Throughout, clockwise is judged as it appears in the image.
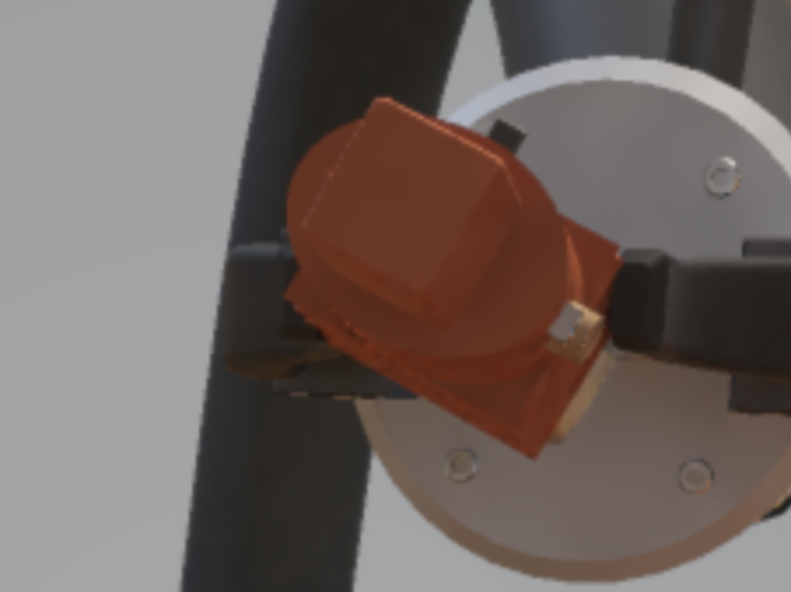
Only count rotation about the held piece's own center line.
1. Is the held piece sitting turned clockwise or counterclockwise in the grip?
Clockwise
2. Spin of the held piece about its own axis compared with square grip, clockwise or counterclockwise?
Clockwise
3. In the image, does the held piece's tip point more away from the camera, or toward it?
Toward
